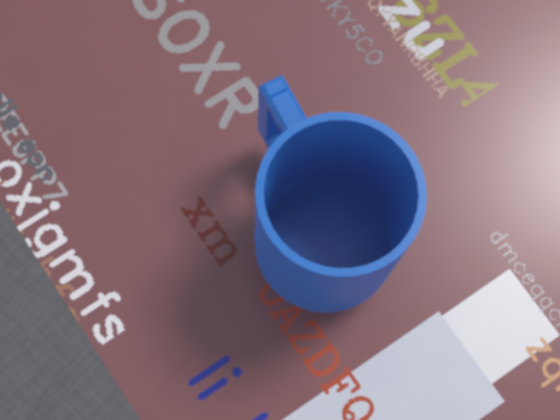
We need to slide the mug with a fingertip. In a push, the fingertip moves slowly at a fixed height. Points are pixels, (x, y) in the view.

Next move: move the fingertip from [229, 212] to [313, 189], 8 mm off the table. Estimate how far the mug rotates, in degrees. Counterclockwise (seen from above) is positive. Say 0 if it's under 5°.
-27
